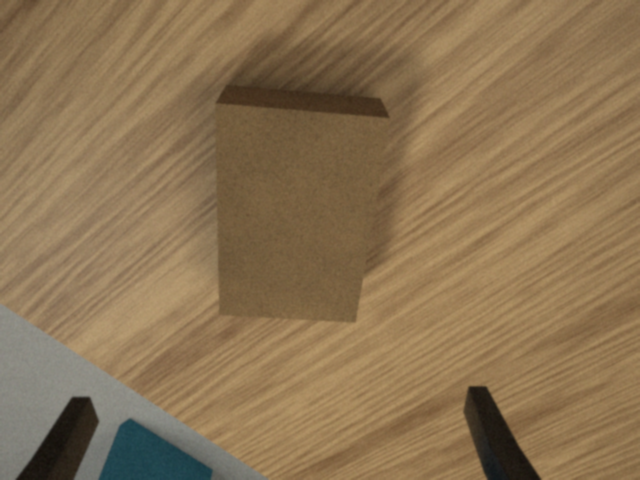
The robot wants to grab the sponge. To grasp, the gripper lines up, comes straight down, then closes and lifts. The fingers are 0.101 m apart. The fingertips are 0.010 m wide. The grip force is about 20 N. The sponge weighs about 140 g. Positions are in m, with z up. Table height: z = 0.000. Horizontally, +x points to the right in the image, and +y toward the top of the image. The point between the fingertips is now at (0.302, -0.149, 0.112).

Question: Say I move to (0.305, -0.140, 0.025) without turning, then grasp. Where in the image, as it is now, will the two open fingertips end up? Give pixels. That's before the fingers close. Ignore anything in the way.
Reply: (176, 223) and (418, 218)

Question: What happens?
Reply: It's held firmly, and lifts cleanly.

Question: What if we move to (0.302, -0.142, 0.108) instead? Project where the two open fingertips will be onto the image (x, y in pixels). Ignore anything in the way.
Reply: (93, 380) and (465, 370)

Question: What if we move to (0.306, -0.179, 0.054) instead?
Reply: (176, 343) and (424, 336)
